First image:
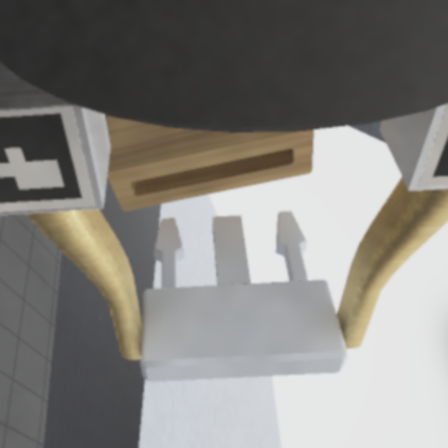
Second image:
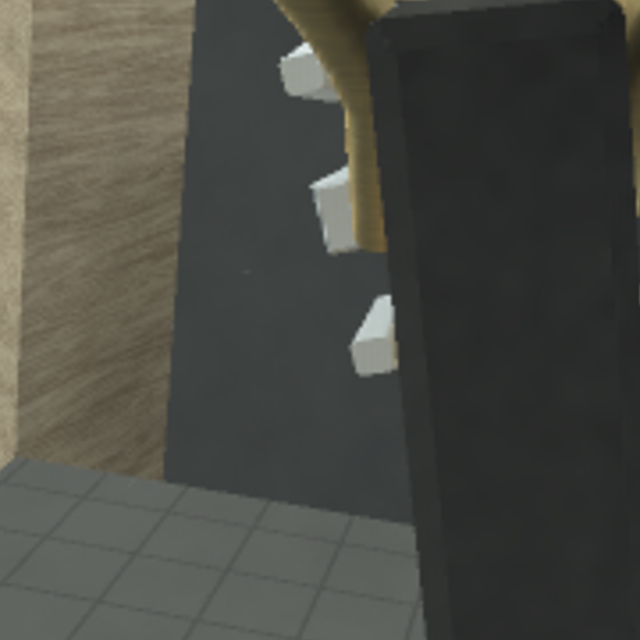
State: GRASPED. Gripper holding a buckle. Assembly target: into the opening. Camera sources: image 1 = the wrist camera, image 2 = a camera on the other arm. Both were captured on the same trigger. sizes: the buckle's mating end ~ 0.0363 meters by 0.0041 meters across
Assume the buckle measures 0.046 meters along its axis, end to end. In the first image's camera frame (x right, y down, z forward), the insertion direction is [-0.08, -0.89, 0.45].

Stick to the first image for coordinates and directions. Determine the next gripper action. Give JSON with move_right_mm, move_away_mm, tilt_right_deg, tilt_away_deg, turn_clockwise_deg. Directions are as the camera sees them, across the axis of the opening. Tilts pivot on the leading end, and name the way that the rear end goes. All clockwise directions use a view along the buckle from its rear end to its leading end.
{"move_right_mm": -1.8, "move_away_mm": -15.7, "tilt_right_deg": 2, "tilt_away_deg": 12, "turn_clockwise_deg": -8}
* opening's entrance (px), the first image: (211, 173)
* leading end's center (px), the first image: (226, 220)
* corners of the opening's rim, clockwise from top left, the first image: (129, 182), (294, 147), (293, 163), (135, 196)
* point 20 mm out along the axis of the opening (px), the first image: (222, 244)
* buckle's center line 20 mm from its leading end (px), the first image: (232, 277)
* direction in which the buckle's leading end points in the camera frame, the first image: [-0.02, -0.79, 0.62]
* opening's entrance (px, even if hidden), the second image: (498, 221)
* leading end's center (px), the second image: (337, 217)
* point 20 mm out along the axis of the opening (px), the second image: (492, 184)
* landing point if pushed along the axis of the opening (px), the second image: (336, 220)
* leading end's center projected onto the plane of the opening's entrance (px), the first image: (225, 216)
